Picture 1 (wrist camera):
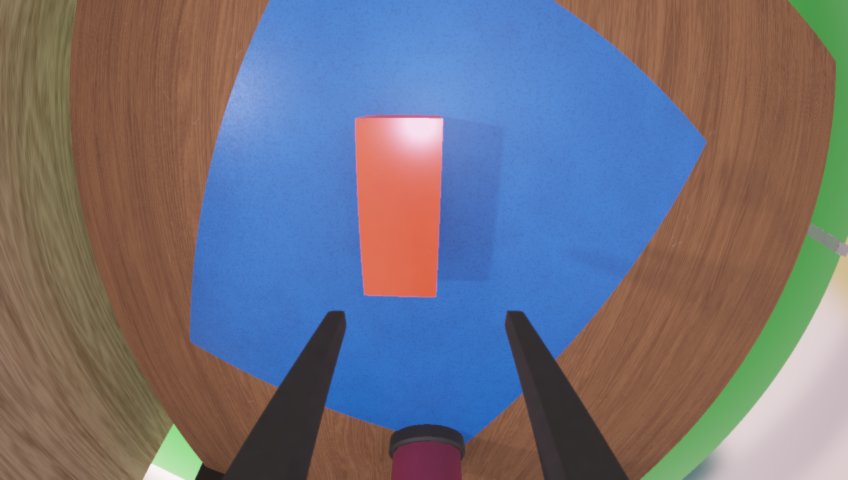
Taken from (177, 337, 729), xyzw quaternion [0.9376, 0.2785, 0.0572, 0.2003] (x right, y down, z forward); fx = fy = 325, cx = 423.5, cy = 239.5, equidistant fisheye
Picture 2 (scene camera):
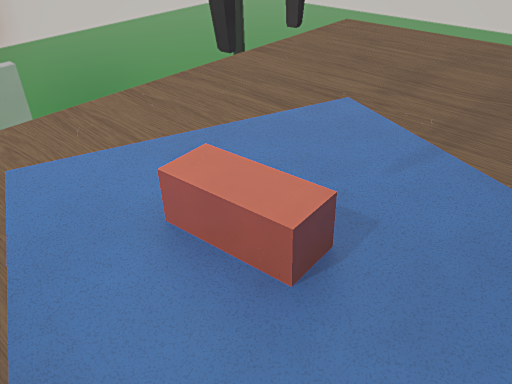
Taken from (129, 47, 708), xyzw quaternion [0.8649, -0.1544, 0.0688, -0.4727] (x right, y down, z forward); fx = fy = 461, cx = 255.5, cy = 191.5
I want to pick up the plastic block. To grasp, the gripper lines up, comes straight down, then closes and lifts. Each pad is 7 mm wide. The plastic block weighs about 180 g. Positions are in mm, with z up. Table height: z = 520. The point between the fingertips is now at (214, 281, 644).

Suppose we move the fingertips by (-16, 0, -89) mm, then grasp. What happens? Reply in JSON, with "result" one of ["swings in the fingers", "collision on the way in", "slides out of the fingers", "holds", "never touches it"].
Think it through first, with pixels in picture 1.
Open fingertips: (354, 208) and (448, 208)
Their height above the table: 35 mm
Way in: clear.
The fingers overlap it by 6 mm from their tips.
Width at the pads: 44 mm
Once gripped, the pads press on it head-on.
Weight: about 180 g
Center of mass: (401, 204), 3 mm horizontally from the middle of where it's gripped
The pads can hold that.
Answer: {"result": "holds"}

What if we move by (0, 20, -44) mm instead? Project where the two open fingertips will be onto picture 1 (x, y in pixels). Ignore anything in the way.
(387, 223) and (511, 224)

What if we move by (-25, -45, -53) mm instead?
(290, 289) and (389, 292)

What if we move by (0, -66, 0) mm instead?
(289, 405) and (405, 415)

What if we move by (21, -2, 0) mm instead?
(396, 348) and (543, 344)

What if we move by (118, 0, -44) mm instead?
(548, 355) and (623, 345)

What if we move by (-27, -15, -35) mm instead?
(296, 262) and (417, 263)

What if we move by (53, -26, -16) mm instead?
(432, 383) and (543, 377)

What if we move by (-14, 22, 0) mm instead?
(336, 249) and (516, 249)
